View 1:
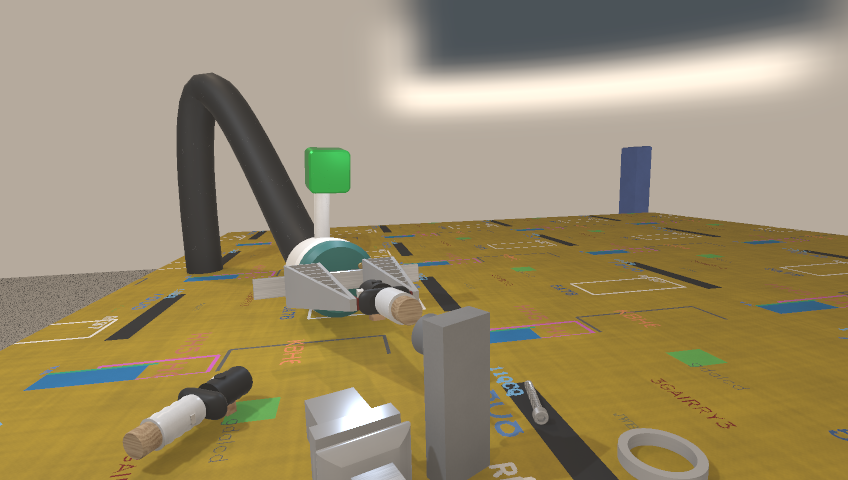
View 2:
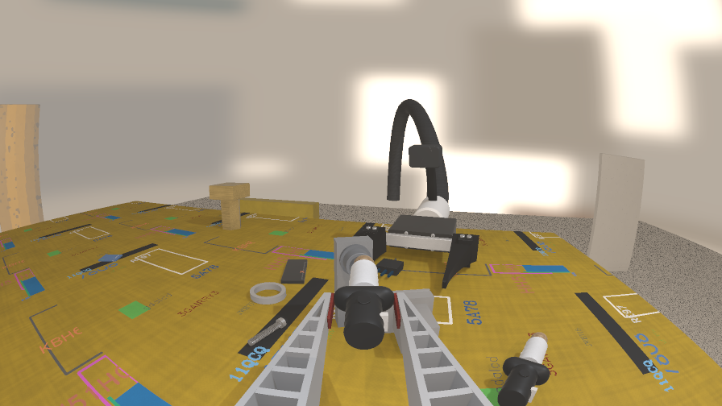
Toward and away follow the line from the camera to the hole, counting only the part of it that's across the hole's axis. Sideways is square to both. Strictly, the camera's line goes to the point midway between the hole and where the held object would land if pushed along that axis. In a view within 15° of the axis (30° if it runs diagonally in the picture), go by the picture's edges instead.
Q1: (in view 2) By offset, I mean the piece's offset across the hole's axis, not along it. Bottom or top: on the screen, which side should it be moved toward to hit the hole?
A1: bottom

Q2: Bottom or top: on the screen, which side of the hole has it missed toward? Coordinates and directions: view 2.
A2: top

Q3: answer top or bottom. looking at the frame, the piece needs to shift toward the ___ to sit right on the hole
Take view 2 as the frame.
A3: bottom

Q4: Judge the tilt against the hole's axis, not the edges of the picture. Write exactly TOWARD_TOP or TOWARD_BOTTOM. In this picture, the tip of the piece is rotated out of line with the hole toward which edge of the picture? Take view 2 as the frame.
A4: TOWARD_TOP

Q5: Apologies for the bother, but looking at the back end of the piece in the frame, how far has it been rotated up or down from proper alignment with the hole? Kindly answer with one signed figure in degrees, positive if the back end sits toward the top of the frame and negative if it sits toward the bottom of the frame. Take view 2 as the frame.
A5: -6°

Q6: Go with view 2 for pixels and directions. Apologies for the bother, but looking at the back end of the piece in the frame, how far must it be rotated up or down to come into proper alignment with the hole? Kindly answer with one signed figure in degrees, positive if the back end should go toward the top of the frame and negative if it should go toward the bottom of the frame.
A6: +6°

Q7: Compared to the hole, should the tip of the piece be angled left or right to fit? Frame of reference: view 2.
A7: Left.

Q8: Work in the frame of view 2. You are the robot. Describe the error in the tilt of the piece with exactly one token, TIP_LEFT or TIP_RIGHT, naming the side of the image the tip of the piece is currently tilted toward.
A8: TIP_RIGHT
